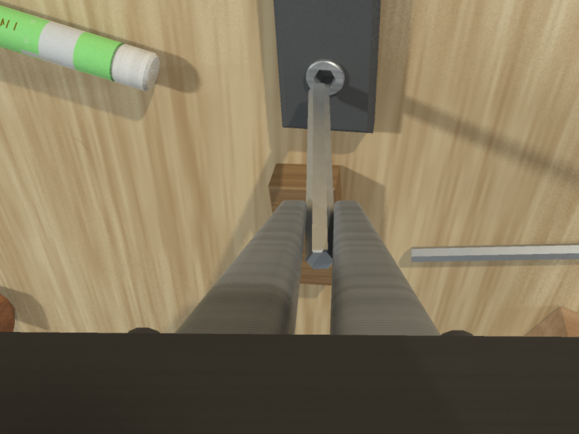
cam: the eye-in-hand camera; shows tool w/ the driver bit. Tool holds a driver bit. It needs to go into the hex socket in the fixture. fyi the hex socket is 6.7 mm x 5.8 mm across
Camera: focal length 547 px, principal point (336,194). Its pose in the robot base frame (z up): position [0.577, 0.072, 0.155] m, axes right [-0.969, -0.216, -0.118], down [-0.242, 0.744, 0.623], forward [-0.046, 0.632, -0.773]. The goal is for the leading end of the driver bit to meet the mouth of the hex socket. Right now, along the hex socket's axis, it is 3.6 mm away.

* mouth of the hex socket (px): (324,79)
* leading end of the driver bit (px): (318,91)
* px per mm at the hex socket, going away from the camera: 3.1
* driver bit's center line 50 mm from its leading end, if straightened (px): (285,199)
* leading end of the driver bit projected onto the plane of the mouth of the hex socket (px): (320,85)
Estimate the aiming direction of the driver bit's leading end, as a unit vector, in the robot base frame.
[0.14, 0.04, -0.99]
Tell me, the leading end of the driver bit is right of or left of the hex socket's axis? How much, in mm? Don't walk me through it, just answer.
left, 0.7 mm
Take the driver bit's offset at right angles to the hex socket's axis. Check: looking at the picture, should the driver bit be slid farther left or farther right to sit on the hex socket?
Farther right
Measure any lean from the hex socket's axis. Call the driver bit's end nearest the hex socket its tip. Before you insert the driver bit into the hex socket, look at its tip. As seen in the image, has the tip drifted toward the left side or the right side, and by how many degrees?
The left side, 8 degrees
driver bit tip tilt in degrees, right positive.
-8
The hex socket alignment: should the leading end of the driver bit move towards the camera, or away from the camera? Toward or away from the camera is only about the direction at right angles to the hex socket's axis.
towards
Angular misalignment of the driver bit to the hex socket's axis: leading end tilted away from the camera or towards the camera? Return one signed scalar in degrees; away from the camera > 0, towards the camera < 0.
3
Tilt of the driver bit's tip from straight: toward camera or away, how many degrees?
Away, 3°
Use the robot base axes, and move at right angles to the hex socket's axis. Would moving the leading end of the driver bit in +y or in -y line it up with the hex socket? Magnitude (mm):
-y, 2.2 mm
